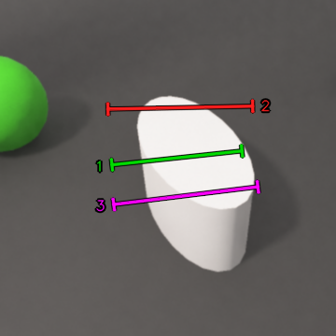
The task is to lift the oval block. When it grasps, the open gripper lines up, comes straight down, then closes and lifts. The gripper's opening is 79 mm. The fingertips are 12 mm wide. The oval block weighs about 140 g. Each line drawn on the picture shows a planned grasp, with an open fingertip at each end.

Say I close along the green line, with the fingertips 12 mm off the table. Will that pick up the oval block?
Yes
